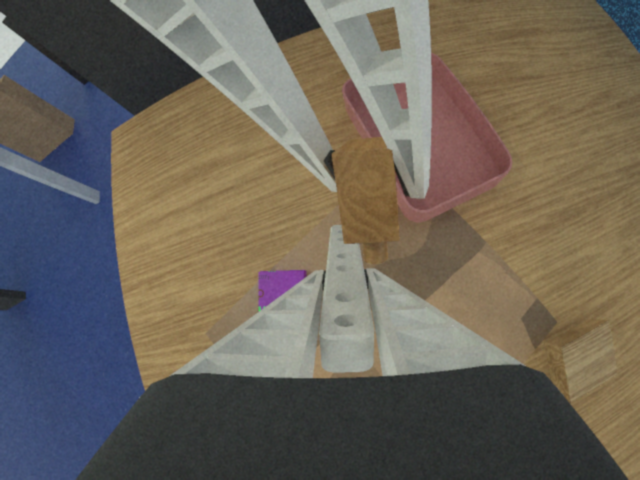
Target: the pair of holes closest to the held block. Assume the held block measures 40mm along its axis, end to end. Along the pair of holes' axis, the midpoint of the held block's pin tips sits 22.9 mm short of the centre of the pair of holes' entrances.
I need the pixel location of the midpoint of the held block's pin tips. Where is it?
(377,248)
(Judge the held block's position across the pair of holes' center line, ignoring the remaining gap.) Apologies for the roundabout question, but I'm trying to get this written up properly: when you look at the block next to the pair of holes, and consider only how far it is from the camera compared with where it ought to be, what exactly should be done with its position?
Move it closer to the camera
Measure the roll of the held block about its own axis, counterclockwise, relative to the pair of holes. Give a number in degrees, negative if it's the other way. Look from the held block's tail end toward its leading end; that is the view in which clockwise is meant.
-9
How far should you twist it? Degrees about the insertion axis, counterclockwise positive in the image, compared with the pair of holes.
+9
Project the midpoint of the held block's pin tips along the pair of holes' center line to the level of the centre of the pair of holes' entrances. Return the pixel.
(376,301)
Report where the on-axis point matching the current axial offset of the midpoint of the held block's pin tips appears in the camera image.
(344,253)
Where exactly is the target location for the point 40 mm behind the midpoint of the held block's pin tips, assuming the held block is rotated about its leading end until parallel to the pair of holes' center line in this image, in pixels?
(374,142)
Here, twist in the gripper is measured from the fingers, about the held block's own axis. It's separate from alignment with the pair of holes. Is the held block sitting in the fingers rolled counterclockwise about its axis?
Yes
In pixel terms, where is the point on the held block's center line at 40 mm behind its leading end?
(366,143)
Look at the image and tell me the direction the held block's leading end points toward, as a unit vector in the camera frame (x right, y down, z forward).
[0.14, 0.92, 0.37]
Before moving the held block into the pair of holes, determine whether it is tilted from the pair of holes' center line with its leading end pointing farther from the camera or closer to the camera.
Farther
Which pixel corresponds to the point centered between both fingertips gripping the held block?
(377,188)
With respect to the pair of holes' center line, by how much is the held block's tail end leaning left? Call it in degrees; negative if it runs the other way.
4
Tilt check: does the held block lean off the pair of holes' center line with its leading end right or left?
Right
